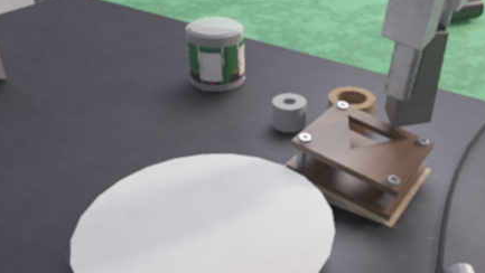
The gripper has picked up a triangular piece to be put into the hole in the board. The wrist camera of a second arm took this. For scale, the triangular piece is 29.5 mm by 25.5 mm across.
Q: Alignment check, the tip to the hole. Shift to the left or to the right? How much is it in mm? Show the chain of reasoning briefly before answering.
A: Tip at [402, 120], hole at [366, 133]
Gap along the axis ≈ 6.6 mm
Pushed straight in, it lands at [399, 129]
Its miss has a component of 30.9 px to the right
Scale that way ≈ 1.73 px/mm
Offset = 30.9 / 1.73 = 17.9 mm
Answer: left, 17.9 mm
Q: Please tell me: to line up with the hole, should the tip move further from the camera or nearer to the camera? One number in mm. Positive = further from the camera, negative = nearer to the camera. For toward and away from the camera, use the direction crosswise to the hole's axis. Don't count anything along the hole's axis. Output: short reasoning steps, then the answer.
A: Tip at [402, 120], hole at [366, 133]
Gap along the axis ≈ 6.6 mm
Pushed straight in, it lands at [399, 129]
Its miss has a component of 12.8 px further from the camera
Scale that way ≈ 0.94 px/mm
Offset = 12.8 / 0.94 = 13.6 mm
Answer: -13.6
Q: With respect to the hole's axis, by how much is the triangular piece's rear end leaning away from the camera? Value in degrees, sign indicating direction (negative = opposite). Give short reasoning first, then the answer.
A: If it were straight, the triangular piece would be seen about 59° from end-on
It's seen about 69° from end-on
Its rear end leans 69 - 59 = 10° further from the camera, so its tip points nearer to the camera
Answer: 10
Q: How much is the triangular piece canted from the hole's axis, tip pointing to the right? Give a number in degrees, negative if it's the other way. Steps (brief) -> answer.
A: Tip at [402, 120]
10 mm back along its center line: [405, 104]
If it were straight, that would be at [406, 105]
The difference has a component of 1.7 px to the left
At about 1.75 px/mm, that's 1.7 / 1.75 = 1.0 mm
Its rear end leans asin(1.0 / 10) = 6° that way, so its tip points to the right
Answer: 6
